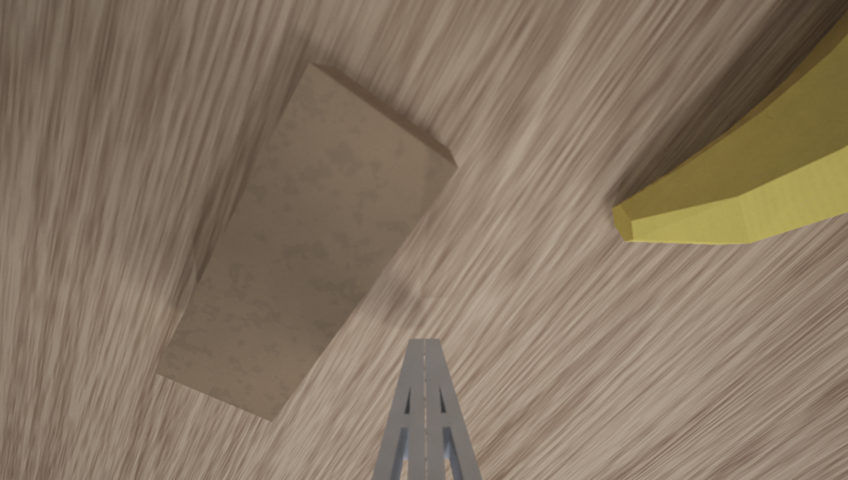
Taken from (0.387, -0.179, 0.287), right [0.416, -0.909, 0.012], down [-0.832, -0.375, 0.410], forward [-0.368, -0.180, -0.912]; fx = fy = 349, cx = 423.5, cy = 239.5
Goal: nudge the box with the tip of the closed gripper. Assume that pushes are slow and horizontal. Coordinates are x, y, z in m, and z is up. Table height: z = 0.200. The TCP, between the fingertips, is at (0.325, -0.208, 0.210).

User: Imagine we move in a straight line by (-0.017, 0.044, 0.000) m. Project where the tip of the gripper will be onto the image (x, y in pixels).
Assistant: (254, 343)

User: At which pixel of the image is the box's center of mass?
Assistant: (300, 262)

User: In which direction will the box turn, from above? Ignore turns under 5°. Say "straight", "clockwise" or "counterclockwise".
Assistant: clockwise
